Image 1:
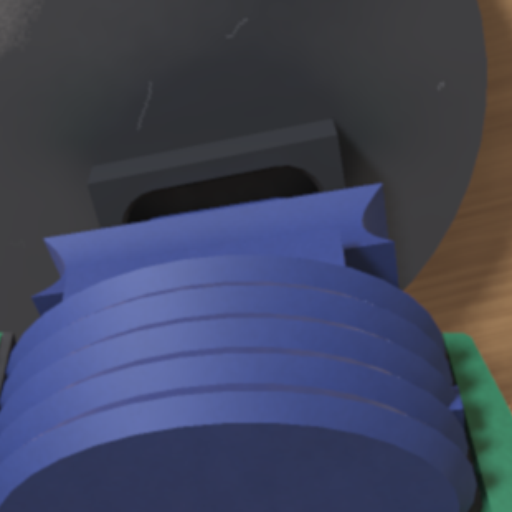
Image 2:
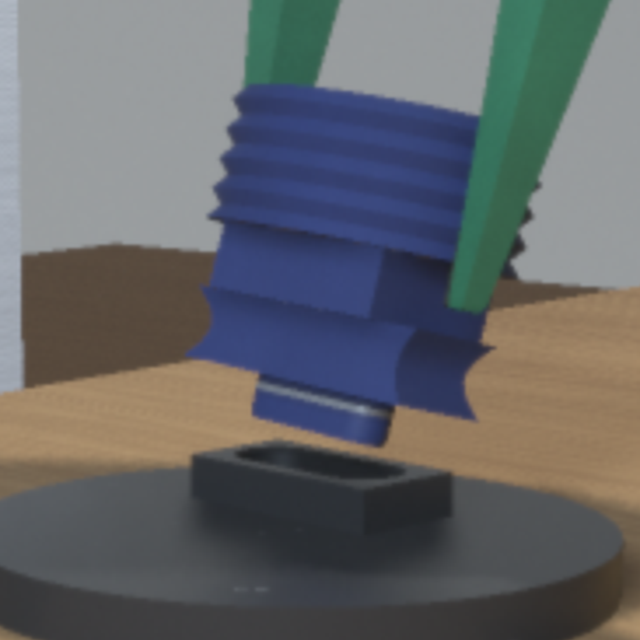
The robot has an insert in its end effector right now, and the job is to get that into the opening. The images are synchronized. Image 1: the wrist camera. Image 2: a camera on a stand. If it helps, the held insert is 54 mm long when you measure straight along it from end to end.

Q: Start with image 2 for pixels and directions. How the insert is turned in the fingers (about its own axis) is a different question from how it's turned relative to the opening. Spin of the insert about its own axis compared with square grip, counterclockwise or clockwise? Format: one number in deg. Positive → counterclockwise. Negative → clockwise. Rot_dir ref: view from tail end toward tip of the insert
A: 11.8
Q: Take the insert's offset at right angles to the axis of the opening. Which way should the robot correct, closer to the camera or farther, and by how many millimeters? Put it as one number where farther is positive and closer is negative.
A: +1 mm
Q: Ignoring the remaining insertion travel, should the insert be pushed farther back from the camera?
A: Yes.
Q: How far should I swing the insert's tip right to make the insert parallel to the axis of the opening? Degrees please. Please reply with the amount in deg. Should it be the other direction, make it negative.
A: 12.2
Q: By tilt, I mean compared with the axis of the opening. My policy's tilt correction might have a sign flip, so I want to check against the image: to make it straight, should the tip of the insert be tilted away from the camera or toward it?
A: The tip should be tilted away from the camera.
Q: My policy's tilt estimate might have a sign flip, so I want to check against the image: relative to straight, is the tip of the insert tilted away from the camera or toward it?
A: The tip is tilted toward the camera.
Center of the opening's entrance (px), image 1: [223, 219]
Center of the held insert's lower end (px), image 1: [222, 228]
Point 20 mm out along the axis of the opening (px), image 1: [223, 278]
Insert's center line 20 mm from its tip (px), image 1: [222, 321]
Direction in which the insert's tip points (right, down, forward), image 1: [0.00, -0.71, 0.70]
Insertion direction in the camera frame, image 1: [0.00, -0.51, 0.86]
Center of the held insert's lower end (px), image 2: [316, 432]
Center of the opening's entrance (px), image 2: [318, 462]
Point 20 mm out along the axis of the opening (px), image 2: [320, 342]
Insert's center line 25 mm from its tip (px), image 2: [350, 283]
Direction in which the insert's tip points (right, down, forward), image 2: [-0.21, 0.97, 0.09]
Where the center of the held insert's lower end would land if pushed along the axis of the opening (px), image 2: [315, 463]
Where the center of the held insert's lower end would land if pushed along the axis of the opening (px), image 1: [222, 214]
